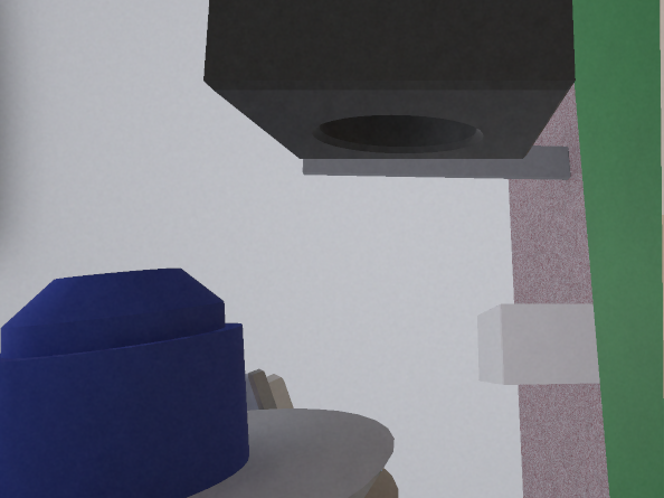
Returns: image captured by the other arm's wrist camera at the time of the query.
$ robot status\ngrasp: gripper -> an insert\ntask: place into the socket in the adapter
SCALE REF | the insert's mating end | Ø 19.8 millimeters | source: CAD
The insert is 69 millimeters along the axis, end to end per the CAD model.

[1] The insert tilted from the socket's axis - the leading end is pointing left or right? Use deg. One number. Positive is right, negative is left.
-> -6
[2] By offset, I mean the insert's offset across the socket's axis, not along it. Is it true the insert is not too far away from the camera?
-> Yes
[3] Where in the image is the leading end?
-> [119, 273]
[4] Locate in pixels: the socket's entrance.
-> [398, 136]
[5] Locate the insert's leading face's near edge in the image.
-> [105, 273]
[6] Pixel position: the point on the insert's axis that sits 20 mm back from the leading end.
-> [124, 480]
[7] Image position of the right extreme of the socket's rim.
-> [472, 141]
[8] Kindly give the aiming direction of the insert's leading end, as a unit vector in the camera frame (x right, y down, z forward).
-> [-0.10, -0.98, 0.15]
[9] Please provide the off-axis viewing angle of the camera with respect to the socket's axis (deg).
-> 77°
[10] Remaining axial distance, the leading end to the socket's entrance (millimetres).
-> 17.3 mm
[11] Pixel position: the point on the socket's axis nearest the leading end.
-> [396, 274]
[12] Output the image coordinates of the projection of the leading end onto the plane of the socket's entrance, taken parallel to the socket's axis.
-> [134, 110]
